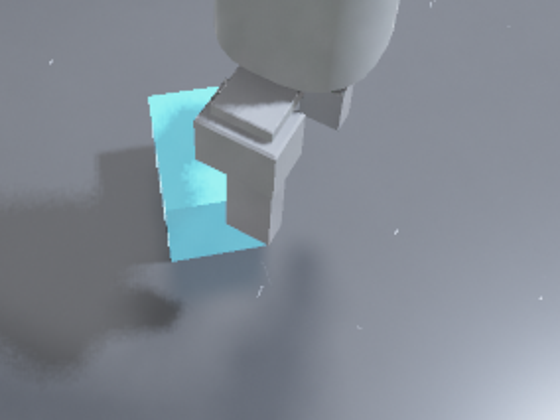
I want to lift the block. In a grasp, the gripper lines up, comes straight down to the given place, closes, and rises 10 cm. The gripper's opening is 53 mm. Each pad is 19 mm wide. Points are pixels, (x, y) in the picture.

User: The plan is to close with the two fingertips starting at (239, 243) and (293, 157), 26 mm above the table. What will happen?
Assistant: It slips out as the fingers close.
